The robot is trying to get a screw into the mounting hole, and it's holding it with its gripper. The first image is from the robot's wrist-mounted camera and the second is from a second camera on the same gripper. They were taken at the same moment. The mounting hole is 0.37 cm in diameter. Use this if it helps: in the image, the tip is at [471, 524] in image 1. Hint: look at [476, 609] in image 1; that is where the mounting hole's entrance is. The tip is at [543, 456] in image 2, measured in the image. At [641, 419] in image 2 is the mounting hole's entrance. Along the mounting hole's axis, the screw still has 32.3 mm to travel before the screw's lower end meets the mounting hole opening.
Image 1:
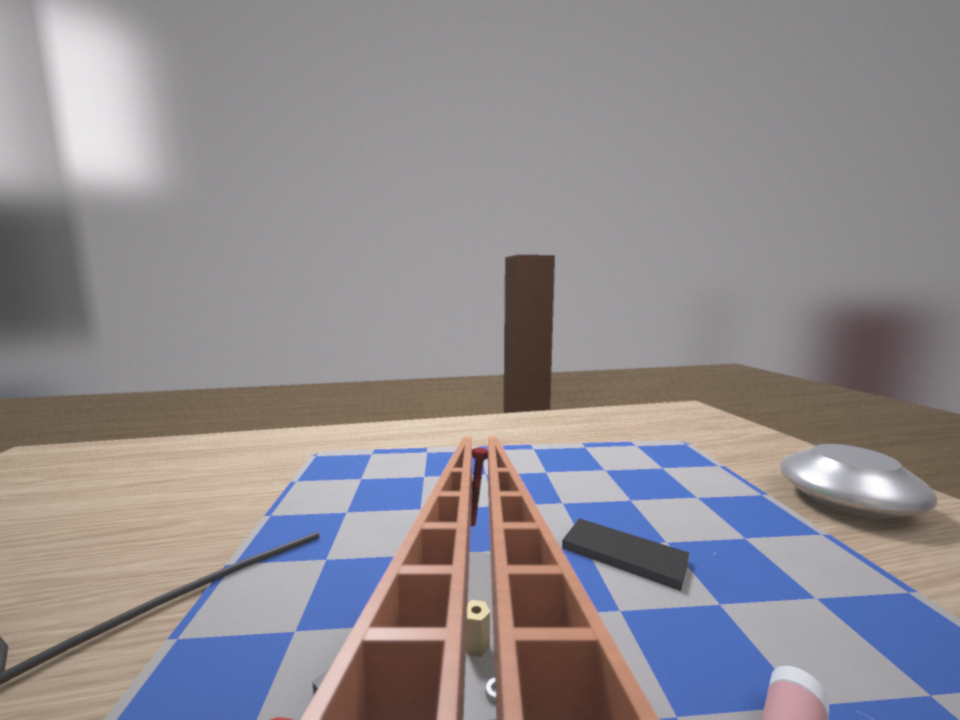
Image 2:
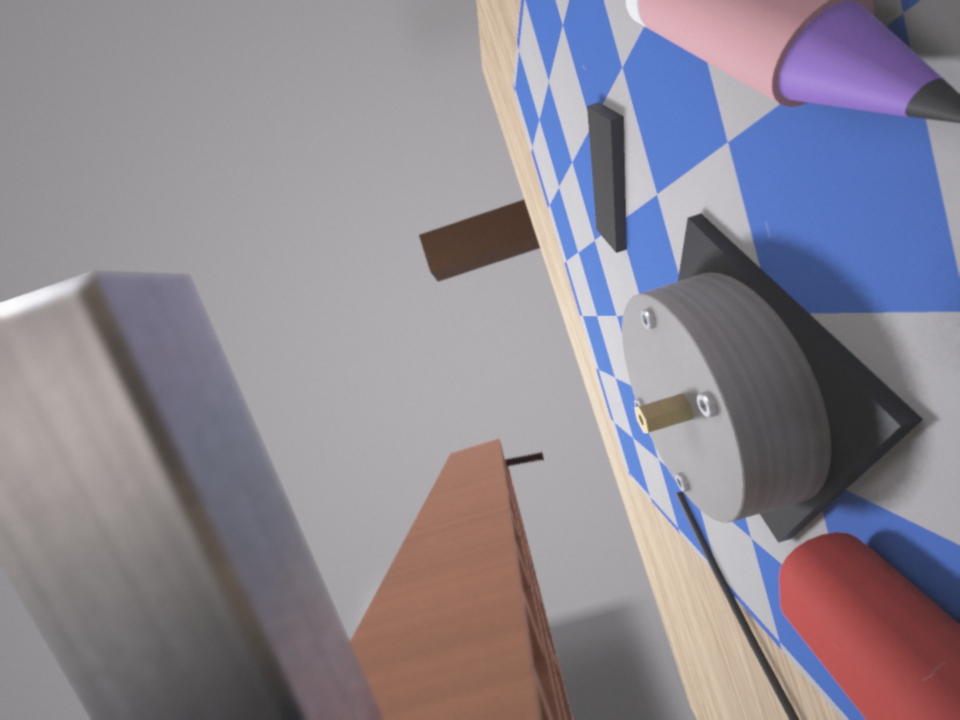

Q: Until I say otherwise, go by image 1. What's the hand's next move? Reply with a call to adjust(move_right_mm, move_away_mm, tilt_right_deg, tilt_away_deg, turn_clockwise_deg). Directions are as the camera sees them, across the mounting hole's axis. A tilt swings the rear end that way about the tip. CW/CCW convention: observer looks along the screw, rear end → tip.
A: adjust(1.5, 1.2, -7, 0, 0)
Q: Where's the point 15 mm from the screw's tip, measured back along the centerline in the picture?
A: [476, 481]
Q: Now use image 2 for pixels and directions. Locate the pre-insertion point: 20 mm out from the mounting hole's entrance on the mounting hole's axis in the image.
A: [579, 438]
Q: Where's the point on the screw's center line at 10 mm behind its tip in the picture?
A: [511, 461]
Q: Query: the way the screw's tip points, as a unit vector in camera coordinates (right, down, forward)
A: [0.98, -0.19, -0.03]
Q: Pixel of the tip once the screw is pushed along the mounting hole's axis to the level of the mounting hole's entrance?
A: [643, 425]
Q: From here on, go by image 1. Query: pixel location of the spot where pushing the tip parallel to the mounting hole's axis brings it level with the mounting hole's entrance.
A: [471, 612]
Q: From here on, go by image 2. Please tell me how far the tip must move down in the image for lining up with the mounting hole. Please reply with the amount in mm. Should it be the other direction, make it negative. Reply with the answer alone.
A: -1.9
